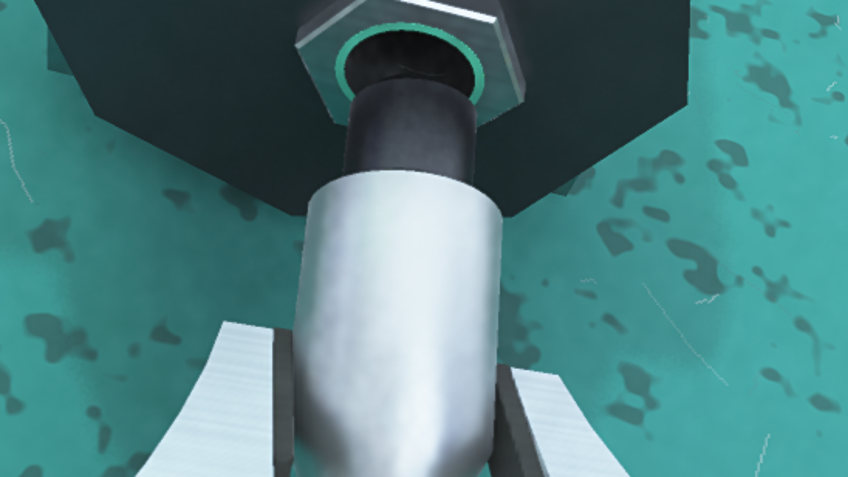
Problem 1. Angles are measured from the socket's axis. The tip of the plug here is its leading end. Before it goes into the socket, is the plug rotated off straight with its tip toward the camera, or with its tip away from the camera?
It's rotated with its tip toward the camera.
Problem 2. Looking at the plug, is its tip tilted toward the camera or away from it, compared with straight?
toward
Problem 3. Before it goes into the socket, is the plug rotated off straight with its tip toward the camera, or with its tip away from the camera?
It's rotated with its tip toward the camera.
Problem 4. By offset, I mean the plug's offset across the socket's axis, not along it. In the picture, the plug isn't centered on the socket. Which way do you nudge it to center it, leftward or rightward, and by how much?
Leftward, 1 mm
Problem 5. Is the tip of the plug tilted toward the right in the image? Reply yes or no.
no
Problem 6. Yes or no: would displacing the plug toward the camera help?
Yes
